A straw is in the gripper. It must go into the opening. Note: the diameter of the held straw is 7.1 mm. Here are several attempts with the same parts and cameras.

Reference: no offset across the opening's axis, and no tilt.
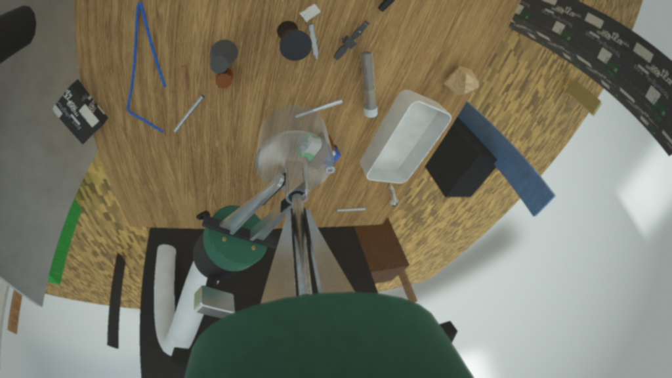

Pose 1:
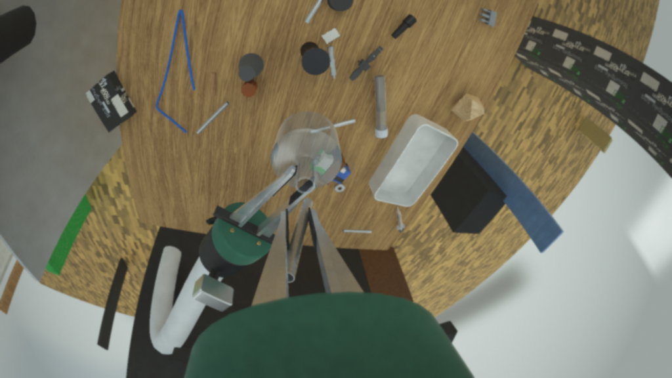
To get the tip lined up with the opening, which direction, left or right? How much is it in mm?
Left, 2 mm

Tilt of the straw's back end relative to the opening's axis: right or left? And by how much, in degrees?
Left, 8°

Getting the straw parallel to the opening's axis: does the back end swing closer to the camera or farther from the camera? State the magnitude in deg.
Farther, 10°

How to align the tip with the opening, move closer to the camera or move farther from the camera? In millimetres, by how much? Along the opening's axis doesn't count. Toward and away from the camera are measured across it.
Closer, 1 mm

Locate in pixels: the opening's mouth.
(305,185)

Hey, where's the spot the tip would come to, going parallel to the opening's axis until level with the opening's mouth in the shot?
(308,186)

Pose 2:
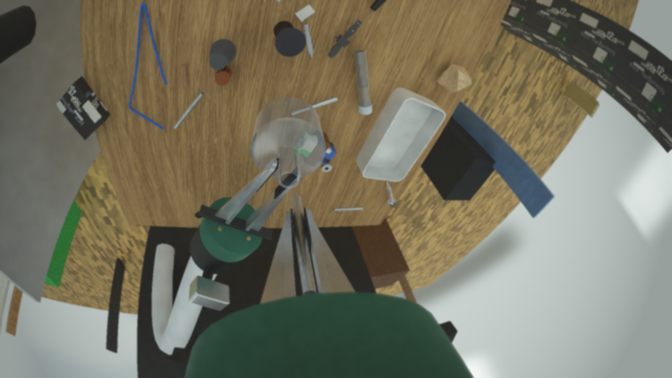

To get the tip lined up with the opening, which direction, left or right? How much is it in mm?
Left, 4 mm

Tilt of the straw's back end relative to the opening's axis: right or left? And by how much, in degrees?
Right, 2°

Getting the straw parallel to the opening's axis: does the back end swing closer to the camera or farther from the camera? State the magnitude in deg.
Farther, 2°

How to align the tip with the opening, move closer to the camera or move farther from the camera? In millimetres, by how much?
Closer, 6 mm

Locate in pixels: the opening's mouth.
(288,179)

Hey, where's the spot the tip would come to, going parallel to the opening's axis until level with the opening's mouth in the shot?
(294,185)

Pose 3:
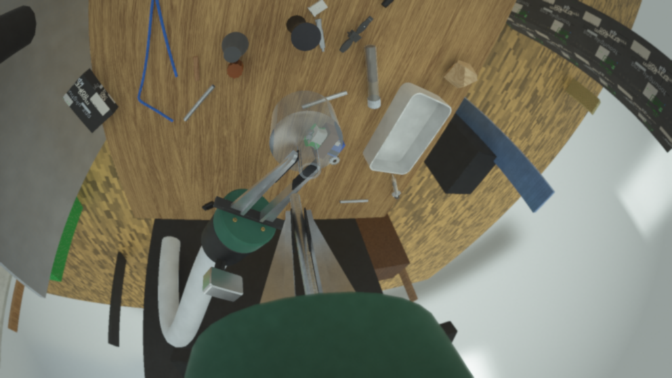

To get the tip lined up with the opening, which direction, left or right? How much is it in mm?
Right, 13 mm

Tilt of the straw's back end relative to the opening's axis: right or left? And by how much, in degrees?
Right, 4°

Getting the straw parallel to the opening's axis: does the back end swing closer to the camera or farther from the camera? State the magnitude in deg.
Closer, 3°

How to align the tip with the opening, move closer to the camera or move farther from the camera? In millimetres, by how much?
Closer, 4 mm

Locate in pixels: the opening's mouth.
(310,171)

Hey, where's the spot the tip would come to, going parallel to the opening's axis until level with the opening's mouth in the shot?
(293,176)

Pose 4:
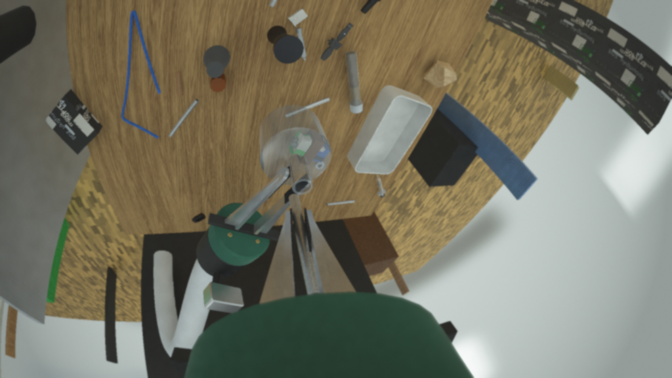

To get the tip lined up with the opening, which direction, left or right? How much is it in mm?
Right, 8 mm

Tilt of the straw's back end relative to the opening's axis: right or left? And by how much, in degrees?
0°

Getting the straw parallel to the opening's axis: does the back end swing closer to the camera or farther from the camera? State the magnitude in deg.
0°

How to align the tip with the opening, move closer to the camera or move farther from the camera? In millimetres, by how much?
Farther, 9 mm

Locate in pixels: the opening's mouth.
(302,186)

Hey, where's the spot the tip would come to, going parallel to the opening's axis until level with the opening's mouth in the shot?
(290,180)

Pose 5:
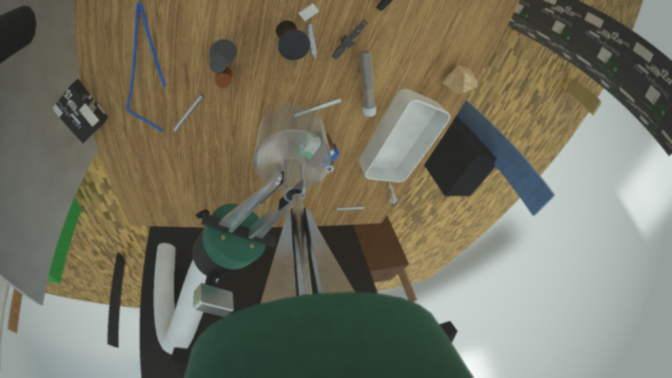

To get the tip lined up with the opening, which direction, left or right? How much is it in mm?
Left, 2 mm

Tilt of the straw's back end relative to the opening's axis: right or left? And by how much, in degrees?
0°

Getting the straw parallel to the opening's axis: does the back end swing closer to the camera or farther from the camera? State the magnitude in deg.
0°

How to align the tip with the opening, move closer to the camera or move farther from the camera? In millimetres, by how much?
Farther, 1 mm

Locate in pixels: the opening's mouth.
(294,195)

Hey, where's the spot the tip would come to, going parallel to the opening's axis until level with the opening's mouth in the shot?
(296,194)

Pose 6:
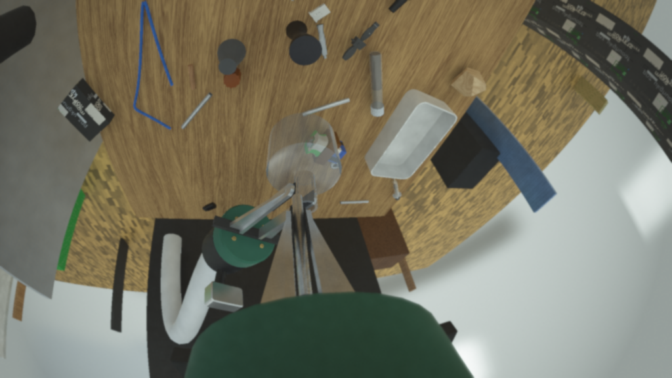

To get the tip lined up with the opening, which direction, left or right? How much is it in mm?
Right, 7 mm

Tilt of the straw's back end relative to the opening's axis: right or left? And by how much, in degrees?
Right, 1°

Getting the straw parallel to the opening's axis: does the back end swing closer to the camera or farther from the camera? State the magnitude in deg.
Farther, 4°

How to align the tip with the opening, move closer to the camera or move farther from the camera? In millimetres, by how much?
Farther, 13 mm

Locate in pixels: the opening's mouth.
(306,207)

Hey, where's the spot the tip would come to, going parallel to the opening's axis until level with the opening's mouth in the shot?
(297,196)

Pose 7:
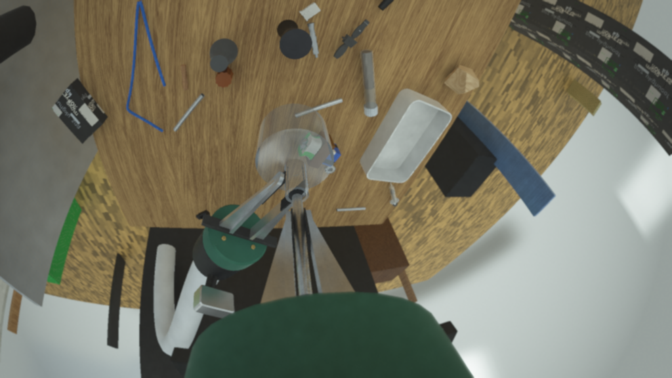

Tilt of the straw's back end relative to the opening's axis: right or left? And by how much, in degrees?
0°

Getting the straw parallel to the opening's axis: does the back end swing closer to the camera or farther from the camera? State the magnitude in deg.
0°

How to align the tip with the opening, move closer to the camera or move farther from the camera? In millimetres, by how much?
Closer, 2 mm

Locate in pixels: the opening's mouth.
(297,195)

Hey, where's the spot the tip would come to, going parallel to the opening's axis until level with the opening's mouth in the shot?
(297,197)
